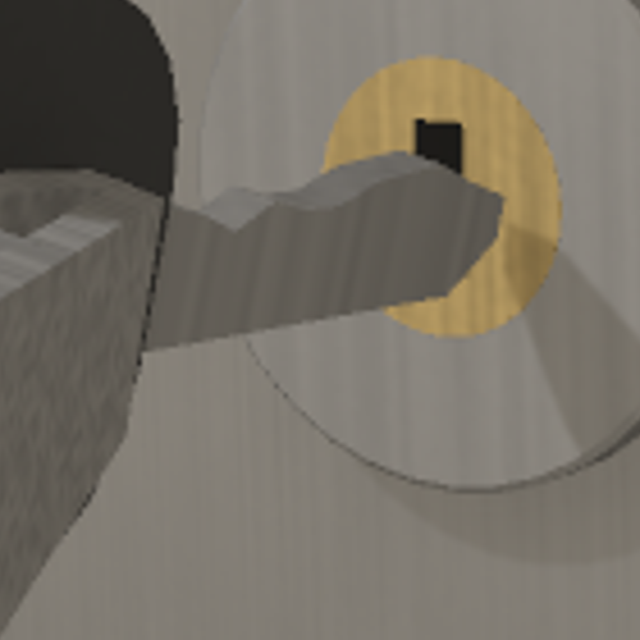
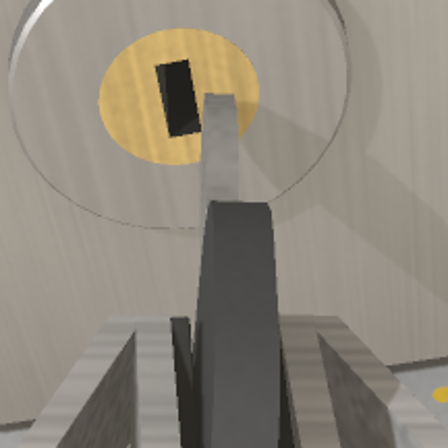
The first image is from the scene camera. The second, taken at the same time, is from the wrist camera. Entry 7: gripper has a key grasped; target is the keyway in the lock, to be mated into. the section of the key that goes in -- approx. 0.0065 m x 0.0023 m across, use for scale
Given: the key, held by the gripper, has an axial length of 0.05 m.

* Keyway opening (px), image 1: [440, 197]
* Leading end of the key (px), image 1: [479, 210]
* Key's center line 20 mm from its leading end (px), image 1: [194, 256]
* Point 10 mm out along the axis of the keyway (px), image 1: [312, 236]
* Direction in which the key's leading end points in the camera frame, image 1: [0.54, -0.05, 0.84]
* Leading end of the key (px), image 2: [218, 104]
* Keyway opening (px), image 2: [178, 99]
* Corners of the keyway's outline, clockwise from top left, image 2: [154, 65], [188, 58], [202, 132], [169, 138]
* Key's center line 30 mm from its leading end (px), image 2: [222, 365]
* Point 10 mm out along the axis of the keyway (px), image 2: [185, 180]
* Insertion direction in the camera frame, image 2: [0.00, -0.79, 0.62]
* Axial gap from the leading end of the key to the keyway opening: 1.5 mm
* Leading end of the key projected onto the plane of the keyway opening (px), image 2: [216, 93]
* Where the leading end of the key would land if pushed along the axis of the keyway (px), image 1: [497, 204]
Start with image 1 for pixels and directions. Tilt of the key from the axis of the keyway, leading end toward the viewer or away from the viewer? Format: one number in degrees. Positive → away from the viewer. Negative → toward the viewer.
-1
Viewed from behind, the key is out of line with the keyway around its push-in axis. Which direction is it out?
Clockwise
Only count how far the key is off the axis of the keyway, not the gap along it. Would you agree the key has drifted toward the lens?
Yes
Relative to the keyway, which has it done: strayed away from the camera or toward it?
toward
